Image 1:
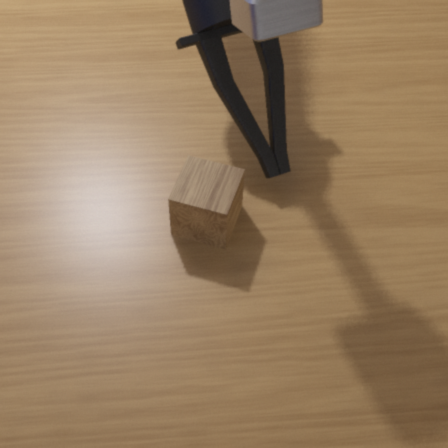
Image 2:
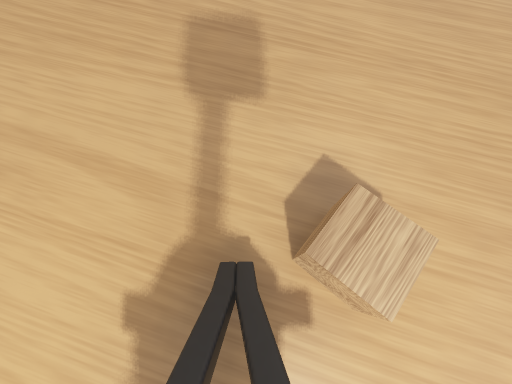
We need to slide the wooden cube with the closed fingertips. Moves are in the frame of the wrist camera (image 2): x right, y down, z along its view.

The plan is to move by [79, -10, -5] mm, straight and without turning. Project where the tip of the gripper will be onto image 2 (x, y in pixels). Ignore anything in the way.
[397, 252]

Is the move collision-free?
No
